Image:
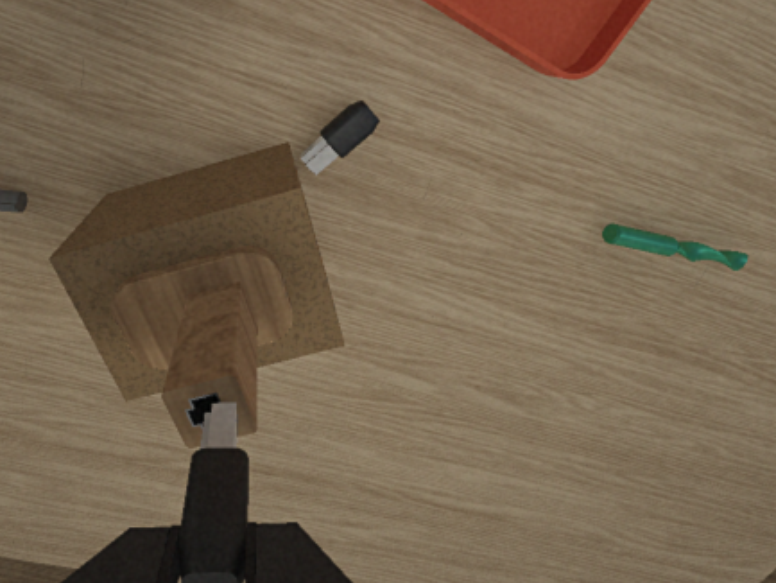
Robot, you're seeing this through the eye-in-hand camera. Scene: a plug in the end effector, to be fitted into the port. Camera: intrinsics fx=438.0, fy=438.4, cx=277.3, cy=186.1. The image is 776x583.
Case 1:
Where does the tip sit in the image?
[225, 418]
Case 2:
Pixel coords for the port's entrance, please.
[210, 413]
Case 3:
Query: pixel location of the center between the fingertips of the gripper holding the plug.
[214, 545]
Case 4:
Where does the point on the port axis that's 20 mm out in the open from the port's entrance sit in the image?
[201, 482]
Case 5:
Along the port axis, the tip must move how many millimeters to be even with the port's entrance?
1.9 mm
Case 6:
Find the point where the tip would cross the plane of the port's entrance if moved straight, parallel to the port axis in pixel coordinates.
[225, 412]
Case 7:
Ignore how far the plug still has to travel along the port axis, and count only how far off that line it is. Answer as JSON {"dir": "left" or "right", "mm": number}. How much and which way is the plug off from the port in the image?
{"dir": "right", "mm": 4.4}
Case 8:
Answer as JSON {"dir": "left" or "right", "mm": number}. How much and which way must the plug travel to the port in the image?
{"dir": "left", "mm": 4.4}
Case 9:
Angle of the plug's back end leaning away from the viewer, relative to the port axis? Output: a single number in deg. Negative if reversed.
0
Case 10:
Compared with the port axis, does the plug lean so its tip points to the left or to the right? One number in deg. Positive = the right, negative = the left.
0
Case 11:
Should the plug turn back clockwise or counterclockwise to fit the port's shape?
counterclockwise
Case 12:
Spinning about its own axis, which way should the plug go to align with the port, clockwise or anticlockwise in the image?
It should go anticlockwise.
